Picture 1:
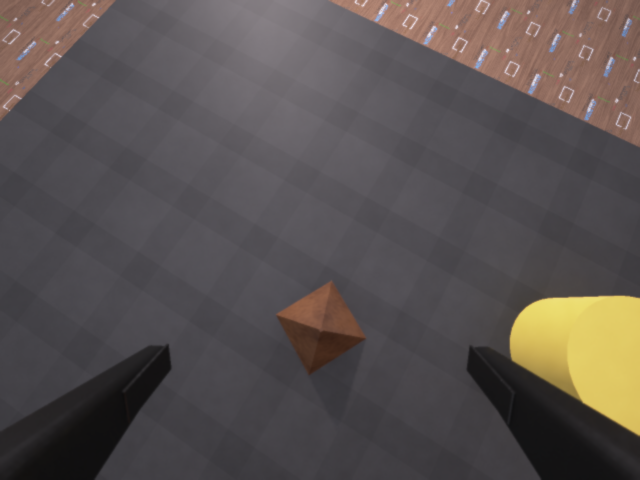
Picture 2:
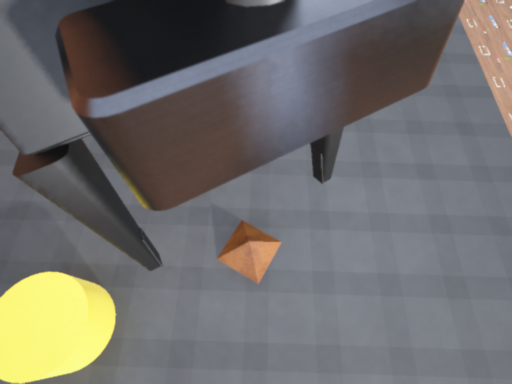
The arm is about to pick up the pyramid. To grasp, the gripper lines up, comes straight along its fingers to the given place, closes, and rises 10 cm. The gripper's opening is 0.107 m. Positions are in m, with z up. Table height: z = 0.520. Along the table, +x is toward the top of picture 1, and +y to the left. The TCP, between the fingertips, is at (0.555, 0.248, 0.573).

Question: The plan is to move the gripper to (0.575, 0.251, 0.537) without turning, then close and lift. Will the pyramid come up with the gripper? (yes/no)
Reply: no

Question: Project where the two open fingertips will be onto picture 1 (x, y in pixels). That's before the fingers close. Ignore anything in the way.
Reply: (205, 301) and (420, 301)

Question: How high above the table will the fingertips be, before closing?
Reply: 0.017 m
